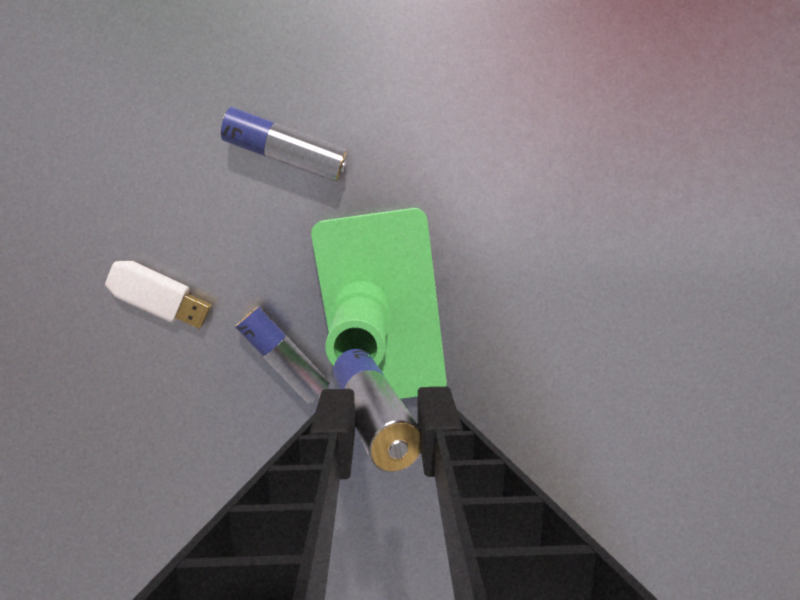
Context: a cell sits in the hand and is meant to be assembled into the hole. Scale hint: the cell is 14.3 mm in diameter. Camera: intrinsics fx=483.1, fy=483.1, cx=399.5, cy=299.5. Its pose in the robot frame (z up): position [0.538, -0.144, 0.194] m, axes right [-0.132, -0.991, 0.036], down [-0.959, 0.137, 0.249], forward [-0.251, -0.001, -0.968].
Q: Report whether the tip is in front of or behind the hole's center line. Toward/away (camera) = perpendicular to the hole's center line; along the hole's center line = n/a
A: Behind

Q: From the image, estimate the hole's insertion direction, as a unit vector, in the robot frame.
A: [0.00, 0.00, -1.00]

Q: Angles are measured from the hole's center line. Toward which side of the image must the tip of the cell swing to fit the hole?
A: Right

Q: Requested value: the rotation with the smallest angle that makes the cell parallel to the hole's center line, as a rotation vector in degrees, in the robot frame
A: [-15, 3, 0]

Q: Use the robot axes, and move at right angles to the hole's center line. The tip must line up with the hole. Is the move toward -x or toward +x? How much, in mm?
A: +x, 3.9 mm
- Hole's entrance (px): [355, 348]
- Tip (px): [353, 368]
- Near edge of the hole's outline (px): [358, 327]
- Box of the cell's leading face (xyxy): [333, 348, 374, 388]
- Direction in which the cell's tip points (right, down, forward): [-0.30, -0.25, 0.92]
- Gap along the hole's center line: 9.1 mm
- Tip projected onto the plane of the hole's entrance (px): [355, 358]
